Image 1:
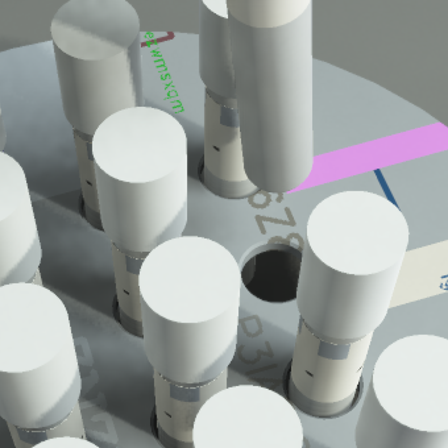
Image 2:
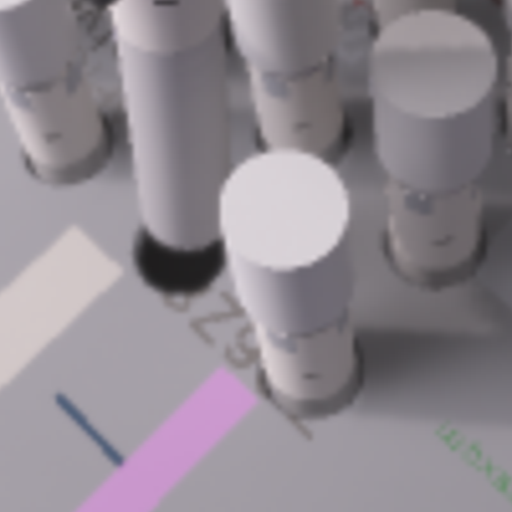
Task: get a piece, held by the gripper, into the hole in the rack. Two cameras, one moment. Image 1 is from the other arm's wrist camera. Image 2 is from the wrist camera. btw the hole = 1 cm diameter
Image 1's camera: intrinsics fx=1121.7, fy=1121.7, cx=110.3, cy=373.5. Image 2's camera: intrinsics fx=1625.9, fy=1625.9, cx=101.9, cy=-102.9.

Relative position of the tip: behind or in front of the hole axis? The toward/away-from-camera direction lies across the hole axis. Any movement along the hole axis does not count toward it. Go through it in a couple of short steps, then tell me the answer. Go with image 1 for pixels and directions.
Image 1: tip at (278, 166), hole at (276, 270)
Image 2: tip at (188, 212), hole at (181, 249)
Let g be the gap along the axis, d the offset away from image 1's camera, and s the offset to the right in image 1
s ≈ -1.3 mm
In image 1 it looks 13.5 mm out along the axis: 0.53 g + 0.85 d + 0.01 s = 13.5
In image 2 it looks 3.1 mm out along the axis: 0.43 g - 0.9 d - 0.06 s = 3.1
Solving: g = 17.5 mm, d = 5.0 mm
=> Behind

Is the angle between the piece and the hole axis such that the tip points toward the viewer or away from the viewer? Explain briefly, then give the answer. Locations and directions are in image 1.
Tip at (278, 166)
20 mm back along its center line: (272, 67)
If it were straight, that would be at (289, 60)
The difference has a component of 8.3 px toward the viewer
At about 6.72 px/mm, that's 8.3 / 6.72 = 1.2 mm
Its top leans asin(1.2 / 20) = 3° that way, so its tip points away from the viewer
=> Away

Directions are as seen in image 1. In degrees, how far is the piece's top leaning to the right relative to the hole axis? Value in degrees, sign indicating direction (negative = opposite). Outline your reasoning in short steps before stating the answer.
Tip at (278, 166)
20 mm back along its center line: (272, 67)
If it were straight, that would be at (289, 60)
The difference has a component of 16.3 px to the left
At about 8.77 px/mm, that's 16.3 / 8.77 = 1.9 mm
Its top leans asin(1.9 / 20) = 5° that way, so its tip points to the right
=> -5
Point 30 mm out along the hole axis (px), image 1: (292, 136)
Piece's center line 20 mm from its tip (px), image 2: (175, 93)
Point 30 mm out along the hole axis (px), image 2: (140, 111)
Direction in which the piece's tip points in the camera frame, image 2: [0.10, 0.67, 0.74]
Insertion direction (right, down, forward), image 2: [0.16, 0.59, 0.79]
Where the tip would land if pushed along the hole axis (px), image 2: (209, 285)
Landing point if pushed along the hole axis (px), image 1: (270, 240)

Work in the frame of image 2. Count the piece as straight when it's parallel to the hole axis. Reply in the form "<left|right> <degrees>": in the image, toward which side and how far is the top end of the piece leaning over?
right 5

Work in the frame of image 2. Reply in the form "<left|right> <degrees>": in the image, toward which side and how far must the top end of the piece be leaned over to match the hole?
left 5
